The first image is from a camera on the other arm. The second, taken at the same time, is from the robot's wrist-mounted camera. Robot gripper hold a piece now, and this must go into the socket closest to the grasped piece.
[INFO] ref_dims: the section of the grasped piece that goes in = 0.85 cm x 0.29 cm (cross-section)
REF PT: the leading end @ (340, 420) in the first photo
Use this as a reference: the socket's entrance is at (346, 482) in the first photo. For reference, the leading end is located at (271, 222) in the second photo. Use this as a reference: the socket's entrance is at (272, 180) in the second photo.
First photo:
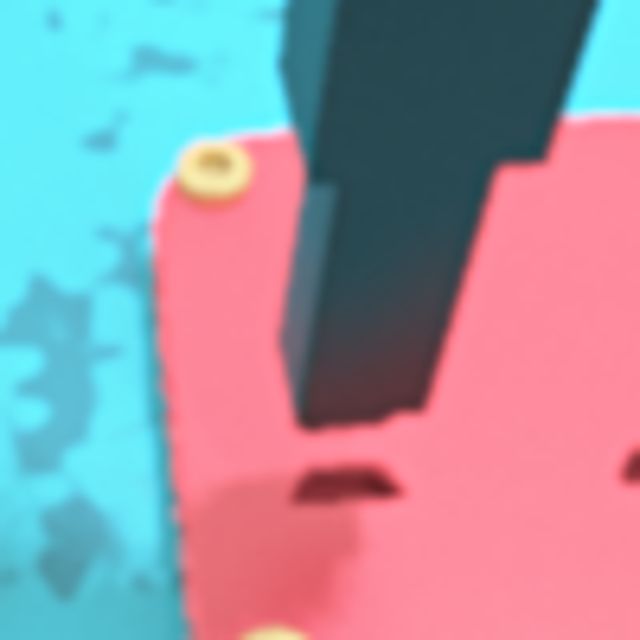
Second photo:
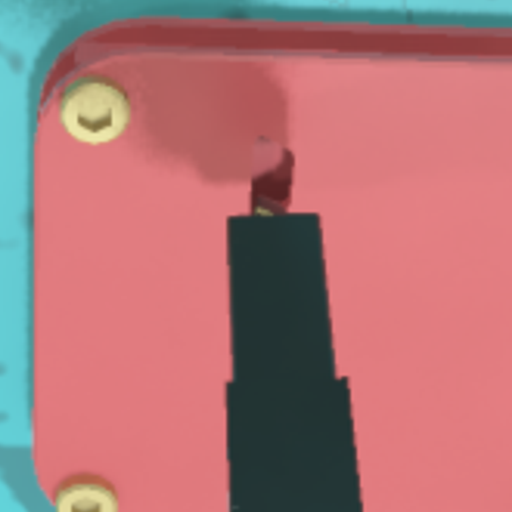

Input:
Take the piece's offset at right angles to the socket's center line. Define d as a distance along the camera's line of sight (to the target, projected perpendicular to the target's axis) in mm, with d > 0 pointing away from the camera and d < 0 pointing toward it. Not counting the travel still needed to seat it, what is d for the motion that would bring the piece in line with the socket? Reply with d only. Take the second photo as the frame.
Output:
1
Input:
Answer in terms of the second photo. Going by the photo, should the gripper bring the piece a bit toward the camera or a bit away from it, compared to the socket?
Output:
A bit away from the camera, 1 mm.
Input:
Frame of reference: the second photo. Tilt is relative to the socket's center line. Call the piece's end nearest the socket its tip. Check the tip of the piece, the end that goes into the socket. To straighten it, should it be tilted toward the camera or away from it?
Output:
Away from it
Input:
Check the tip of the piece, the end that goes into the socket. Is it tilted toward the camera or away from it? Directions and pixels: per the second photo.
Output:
Toward the camera
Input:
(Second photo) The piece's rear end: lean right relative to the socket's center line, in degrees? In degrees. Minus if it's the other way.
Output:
-0.3
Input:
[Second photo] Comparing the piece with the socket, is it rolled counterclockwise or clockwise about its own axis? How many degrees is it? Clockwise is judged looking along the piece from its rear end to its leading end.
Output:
4.2° counterclockwise
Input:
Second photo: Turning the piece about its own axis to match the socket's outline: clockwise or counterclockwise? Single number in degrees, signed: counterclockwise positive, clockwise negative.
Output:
-4.2
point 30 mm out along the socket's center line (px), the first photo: (393, 219)
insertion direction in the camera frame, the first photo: [-0.02, 0.44, 0.90]
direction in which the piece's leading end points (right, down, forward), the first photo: [-0.06, 0.44, 0.89]
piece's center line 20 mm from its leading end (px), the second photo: (281, 366)
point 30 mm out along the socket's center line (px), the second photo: (288, 378)
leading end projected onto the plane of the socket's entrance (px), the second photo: (267, 167)
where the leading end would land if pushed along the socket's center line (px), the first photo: (329, 489)
